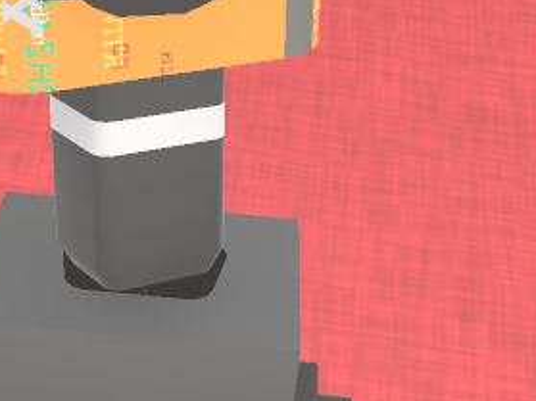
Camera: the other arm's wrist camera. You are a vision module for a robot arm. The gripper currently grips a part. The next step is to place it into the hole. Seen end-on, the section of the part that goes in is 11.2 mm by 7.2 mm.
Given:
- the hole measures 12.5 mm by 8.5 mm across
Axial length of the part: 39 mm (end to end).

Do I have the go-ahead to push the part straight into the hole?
Not yet. Tilt the part's tail end 4.6° right and 2.6° towards the camera, pivoting on its tip. Turn it 27.4° clockwise, as seen from its tail end. Move the part 4.4 mm away from the camera. Then slide it straight in.
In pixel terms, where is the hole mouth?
(142, 265)
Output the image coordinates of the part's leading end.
(146, 264)
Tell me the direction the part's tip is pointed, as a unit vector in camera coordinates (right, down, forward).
[-0.03, 0.91, 0.41]
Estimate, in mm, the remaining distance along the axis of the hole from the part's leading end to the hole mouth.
2.7 mm
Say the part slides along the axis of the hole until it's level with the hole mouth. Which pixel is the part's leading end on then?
(143, 296)
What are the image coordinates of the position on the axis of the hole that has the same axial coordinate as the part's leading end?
(144, 234)
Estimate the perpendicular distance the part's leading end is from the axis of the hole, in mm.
4.4 mm
